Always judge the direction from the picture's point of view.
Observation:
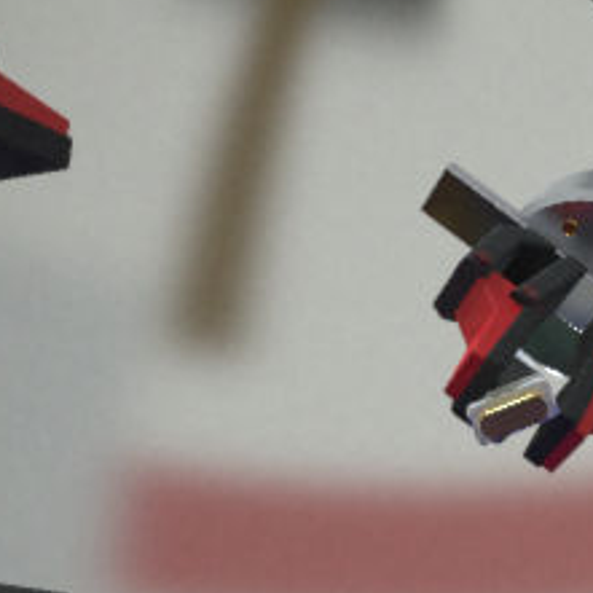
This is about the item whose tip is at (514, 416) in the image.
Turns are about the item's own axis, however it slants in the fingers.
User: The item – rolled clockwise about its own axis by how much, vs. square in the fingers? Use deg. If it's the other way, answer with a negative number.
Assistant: 31
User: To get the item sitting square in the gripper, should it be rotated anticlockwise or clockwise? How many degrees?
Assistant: anticlockwise, 31°
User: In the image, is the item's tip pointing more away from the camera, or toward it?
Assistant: toward
